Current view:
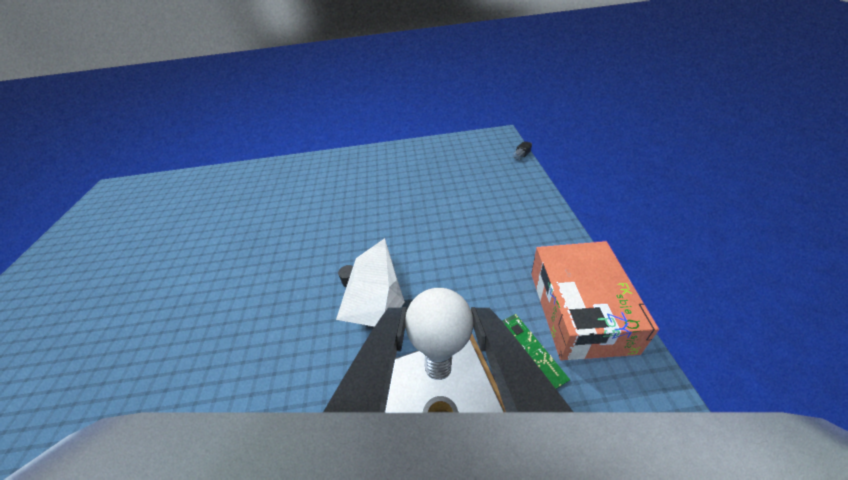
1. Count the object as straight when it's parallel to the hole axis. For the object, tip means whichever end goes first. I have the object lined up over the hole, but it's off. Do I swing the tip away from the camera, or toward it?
Away from the camera.

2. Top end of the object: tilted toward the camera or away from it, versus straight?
Away

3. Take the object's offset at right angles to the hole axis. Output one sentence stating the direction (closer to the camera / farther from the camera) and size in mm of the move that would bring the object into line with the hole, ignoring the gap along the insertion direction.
Move it 5.5 mm closer to the camera.

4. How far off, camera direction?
5.5 mm too far from the camera.

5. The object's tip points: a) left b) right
a

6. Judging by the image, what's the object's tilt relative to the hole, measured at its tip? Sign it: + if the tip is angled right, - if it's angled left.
-6°

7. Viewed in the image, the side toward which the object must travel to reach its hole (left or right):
Left
